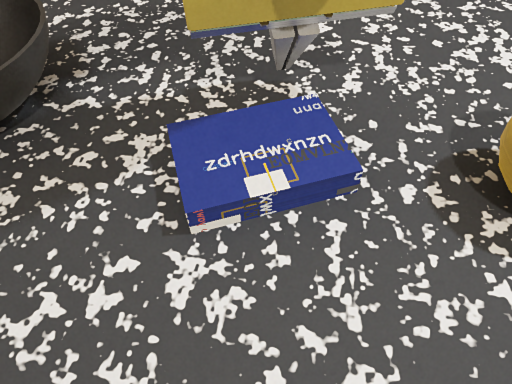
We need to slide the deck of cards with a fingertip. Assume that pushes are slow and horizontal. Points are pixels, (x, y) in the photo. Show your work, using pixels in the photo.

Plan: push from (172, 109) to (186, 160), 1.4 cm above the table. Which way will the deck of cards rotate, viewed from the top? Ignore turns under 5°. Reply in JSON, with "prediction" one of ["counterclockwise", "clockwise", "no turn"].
Center of mass: (259, 157)
Looking along the push, its line passes 4.0 cm right of the center of mass.
Pushing on the right turns it counterclockwise.
Answer: {"prediction": "counterclockwise"}
